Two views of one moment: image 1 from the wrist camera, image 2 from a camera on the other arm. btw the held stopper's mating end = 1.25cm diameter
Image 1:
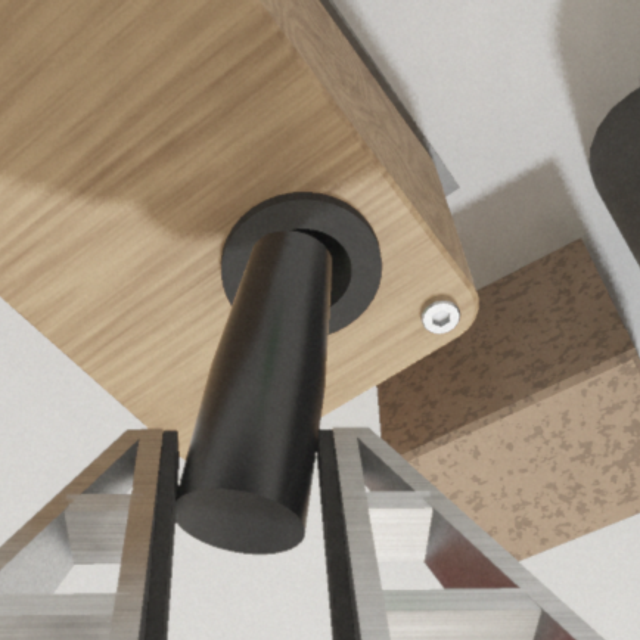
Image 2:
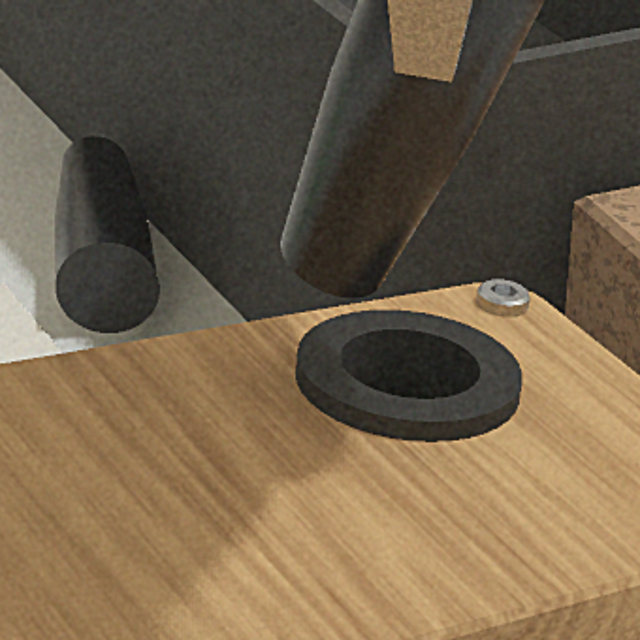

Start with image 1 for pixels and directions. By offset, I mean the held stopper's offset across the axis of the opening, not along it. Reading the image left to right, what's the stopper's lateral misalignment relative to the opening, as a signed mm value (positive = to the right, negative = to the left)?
-1.1 mm

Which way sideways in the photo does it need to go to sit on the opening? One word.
right

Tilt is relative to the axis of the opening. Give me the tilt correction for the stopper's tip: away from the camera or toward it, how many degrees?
Away from the camera, 16°

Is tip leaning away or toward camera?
toward

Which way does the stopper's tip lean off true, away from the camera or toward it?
Toward

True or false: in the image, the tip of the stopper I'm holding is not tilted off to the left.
True

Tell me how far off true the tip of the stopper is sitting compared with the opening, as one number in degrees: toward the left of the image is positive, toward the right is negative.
-12°

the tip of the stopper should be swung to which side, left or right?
left

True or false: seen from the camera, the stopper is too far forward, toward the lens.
True
